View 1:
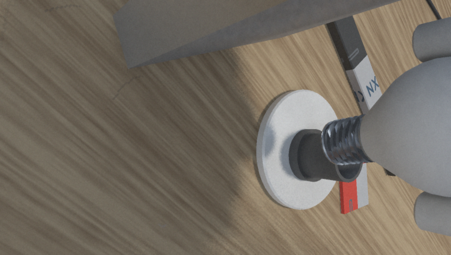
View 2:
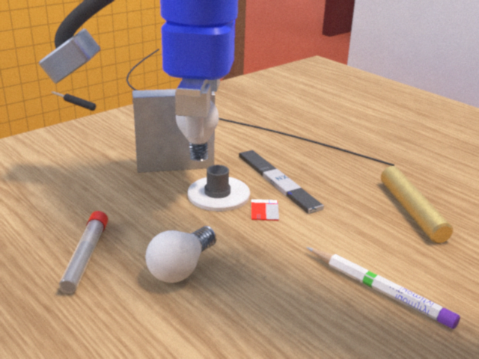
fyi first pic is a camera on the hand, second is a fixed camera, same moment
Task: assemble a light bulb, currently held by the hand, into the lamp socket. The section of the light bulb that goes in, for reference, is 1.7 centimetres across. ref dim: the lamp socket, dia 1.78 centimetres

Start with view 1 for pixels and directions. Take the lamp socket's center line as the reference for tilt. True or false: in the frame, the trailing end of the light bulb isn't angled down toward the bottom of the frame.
True
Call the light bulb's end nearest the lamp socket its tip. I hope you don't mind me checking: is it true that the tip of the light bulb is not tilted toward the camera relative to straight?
Yes
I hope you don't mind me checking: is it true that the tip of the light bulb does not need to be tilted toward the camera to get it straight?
No
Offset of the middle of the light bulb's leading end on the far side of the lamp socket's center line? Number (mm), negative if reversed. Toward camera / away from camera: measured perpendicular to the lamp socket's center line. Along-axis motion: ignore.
-19
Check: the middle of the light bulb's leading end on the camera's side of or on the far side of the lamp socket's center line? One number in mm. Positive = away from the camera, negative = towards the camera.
-19
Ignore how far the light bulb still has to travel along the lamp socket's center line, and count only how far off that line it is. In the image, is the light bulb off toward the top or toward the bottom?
Top
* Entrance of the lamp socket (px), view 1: (349, 158)
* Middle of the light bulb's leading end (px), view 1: (335, 142)
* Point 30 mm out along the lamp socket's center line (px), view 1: (426, 164)
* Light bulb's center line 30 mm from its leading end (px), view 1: (416, 131)
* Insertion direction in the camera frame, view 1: [-0.59, 0.01, 0.81]
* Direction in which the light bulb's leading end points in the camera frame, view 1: [-0.53, 0.15, 0.84]
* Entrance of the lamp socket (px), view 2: (217, 169)
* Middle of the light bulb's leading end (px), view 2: (199, 158)
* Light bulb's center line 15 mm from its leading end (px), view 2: (198, 143)
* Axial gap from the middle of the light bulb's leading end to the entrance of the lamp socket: 6 mm
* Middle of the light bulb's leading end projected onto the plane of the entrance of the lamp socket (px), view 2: (199, 164)
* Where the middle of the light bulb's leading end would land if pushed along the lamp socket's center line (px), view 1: (321, 142)
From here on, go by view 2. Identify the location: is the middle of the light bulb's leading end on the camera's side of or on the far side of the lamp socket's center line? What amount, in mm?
Far side, 10 mm
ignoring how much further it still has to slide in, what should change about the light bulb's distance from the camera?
make it closer
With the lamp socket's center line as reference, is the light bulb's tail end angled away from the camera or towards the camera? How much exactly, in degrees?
Away, 8.8 deg
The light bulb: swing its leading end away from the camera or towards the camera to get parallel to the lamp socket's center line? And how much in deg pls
Away, 8.8 deg
